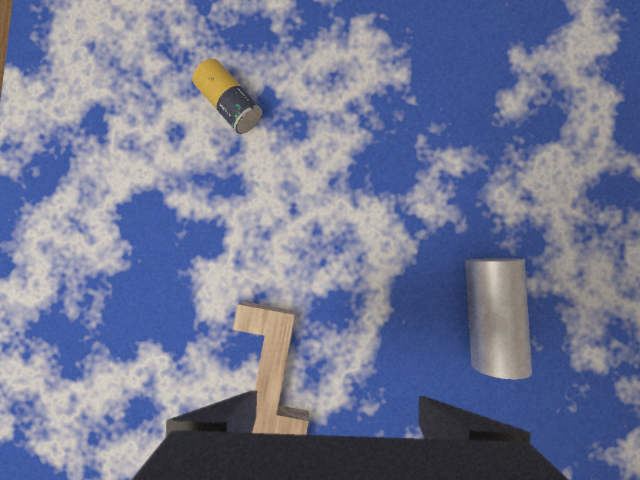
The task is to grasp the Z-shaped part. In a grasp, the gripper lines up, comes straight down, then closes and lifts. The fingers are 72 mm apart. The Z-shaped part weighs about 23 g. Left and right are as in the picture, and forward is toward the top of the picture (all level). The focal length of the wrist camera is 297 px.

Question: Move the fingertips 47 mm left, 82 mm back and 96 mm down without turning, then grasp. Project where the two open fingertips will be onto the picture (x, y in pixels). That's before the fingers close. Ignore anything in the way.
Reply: [221, 446] and [315, 449]

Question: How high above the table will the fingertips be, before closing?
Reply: 9 mm

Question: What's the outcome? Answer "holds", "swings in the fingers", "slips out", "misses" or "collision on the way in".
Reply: slips out

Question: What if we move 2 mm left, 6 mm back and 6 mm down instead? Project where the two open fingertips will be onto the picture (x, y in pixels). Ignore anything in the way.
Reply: [256, 409] and [410, 414]

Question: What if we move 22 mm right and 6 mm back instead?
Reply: [306, 417] and [468, 422]

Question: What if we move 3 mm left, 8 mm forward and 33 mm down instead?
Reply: [264, 358] and [393, 363]

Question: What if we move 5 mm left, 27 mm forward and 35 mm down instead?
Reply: [261, 321] and [388, 325]

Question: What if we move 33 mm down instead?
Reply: [269, 372] and [398, 376]

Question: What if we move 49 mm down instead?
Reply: [274, 361] and [391, 365]

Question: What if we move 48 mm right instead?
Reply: [364, 403] and [526, 409]
